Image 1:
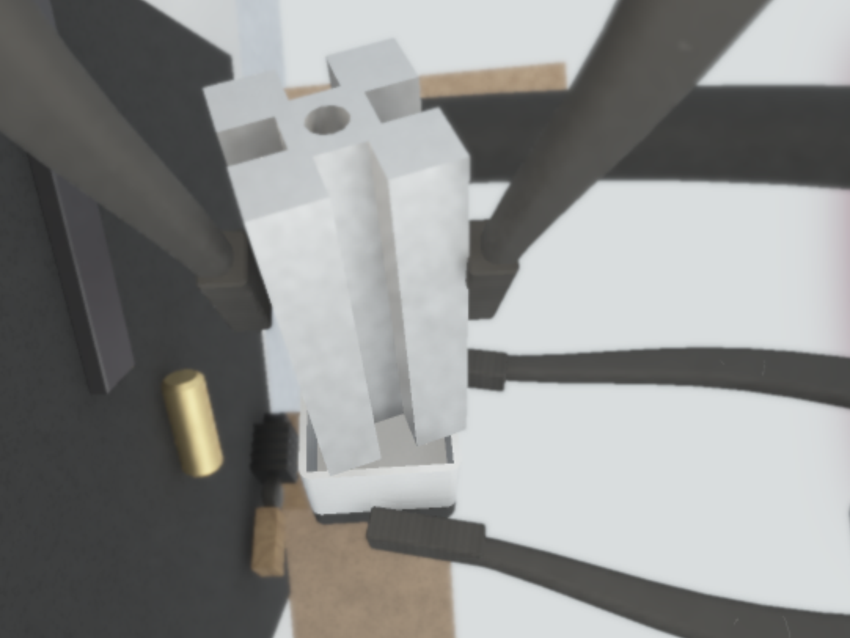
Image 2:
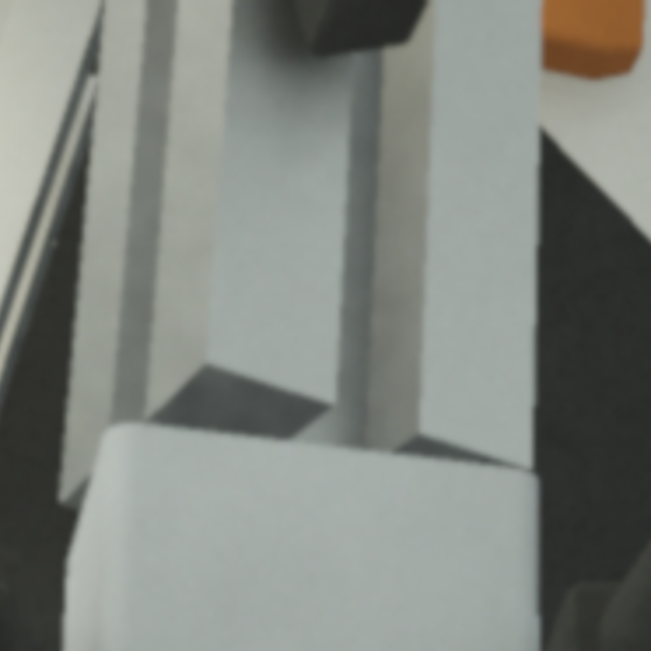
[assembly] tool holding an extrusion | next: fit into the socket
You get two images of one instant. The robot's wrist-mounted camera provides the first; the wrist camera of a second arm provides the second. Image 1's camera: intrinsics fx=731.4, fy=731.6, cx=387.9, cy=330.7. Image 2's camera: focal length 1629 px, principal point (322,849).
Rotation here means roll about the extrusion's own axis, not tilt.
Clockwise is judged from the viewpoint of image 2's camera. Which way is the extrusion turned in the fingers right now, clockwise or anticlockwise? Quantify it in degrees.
clockwise, 16 degrees

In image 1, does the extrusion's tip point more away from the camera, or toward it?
away

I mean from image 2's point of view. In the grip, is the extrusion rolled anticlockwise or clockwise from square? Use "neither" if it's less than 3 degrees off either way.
clockwise
